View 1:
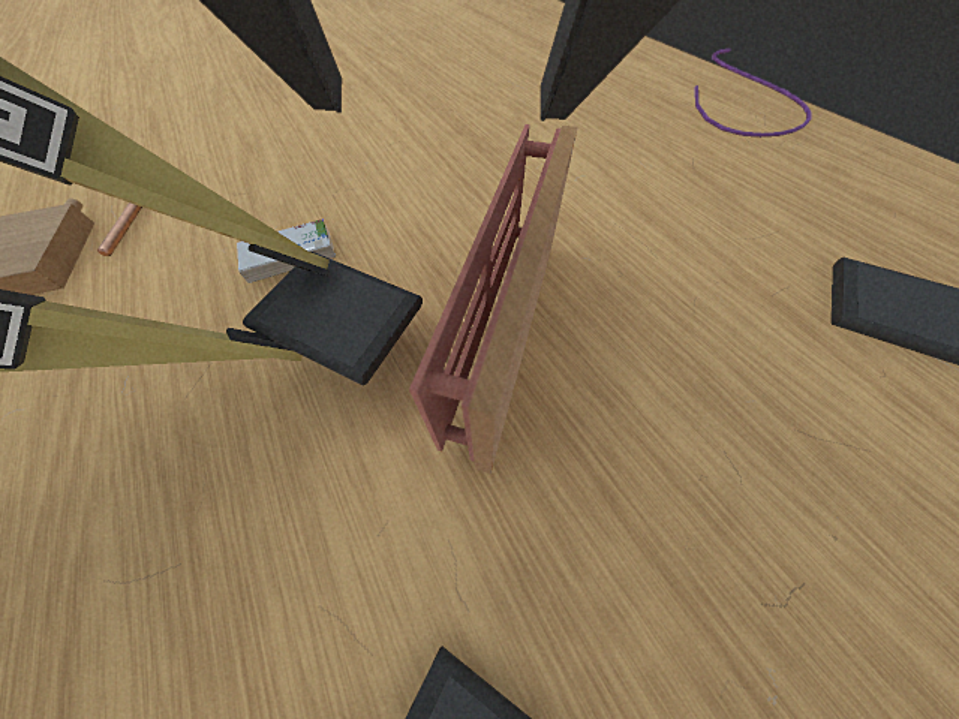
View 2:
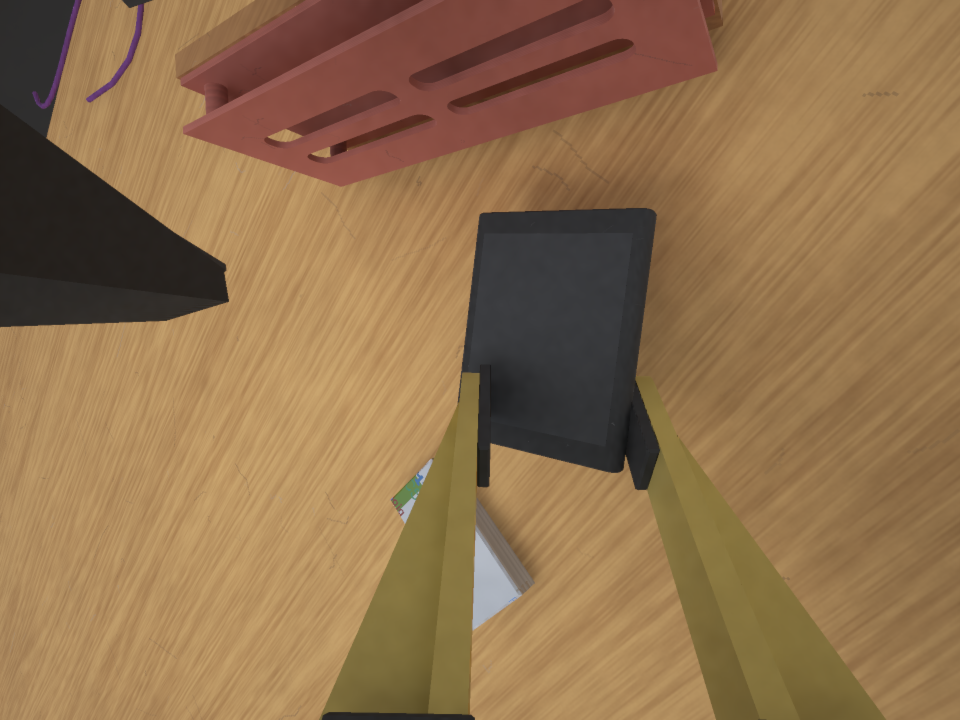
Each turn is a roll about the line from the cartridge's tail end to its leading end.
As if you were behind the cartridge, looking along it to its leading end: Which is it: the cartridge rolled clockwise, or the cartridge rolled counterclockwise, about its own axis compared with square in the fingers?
Counterclockwise
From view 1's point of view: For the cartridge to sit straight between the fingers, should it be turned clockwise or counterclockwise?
Counterclockwise
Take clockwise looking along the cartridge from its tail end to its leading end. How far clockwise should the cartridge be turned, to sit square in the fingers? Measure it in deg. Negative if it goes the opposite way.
31
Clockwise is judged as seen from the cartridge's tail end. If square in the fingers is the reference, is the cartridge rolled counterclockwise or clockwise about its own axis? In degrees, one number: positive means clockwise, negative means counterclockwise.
-31
